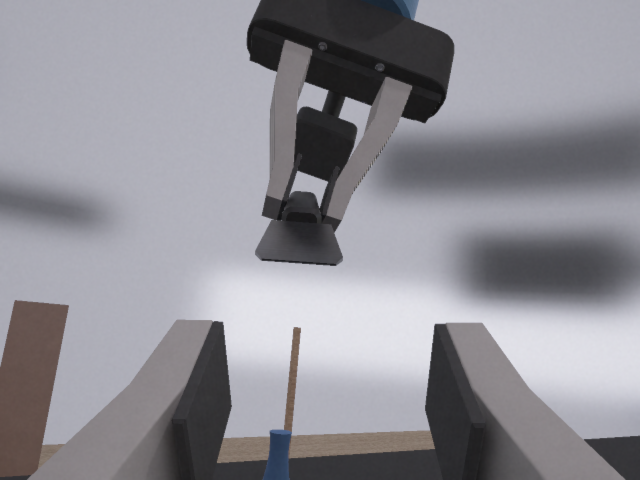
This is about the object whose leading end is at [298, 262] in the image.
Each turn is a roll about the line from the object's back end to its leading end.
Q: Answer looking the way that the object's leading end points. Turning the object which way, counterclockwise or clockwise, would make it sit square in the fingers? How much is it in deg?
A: Counterclockwise, 14°
